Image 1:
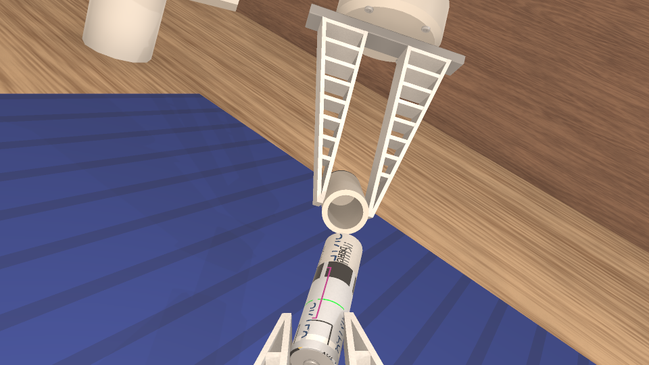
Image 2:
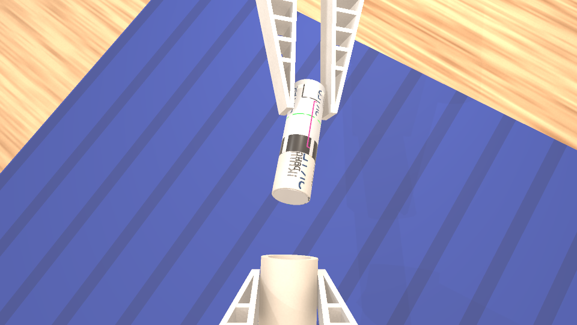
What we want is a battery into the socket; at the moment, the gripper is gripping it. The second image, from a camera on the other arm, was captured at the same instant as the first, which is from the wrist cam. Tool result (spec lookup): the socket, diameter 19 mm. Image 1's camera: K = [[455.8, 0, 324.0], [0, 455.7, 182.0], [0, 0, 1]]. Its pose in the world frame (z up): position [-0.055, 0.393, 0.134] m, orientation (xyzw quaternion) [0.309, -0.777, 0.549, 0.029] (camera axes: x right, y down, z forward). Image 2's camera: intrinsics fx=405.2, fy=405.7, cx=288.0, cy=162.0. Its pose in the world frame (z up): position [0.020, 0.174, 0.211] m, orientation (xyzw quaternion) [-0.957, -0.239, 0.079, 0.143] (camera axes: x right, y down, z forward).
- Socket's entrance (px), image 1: [345, 212]
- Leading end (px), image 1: [343, 247]
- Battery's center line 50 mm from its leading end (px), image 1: [321, 331]
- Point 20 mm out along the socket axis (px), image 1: [347, 225]
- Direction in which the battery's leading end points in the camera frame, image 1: [0.21, -0.54, 0.82]
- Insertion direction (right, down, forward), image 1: [-0.02, -0.25, 0.97]
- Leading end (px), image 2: [290, 197]
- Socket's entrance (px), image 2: [289, 257]
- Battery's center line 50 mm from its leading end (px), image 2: [305, 111]
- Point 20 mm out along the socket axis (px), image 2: [291, 211]
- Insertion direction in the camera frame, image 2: [-0.04, 0.99, -0.13]
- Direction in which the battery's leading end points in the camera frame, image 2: [-0.16, 0.86, -0.48]
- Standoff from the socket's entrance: 27 mm
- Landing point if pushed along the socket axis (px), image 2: [288, 255]
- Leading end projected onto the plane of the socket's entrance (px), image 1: [340, 227]

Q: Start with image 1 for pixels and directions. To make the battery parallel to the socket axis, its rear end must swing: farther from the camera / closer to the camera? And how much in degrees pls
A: Closer, 16°

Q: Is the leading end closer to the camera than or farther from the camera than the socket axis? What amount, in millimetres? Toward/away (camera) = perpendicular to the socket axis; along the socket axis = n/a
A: Farther, 8 mm

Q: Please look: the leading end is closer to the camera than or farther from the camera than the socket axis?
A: Farther

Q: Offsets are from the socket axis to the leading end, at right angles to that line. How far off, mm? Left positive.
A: 4 mm

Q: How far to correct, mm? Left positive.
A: -4 mm

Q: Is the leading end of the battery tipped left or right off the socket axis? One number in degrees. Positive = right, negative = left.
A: 16

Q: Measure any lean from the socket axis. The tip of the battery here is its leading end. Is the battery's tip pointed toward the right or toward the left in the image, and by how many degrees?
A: Toward the right, 16°

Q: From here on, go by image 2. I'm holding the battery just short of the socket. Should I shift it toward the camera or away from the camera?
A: I should shift it toward the camera.

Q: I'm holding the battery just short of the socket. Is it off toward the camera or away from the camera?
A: It's off away from the camera.

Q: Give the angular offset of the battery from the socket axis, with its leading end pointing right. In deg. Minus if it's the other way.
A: -7
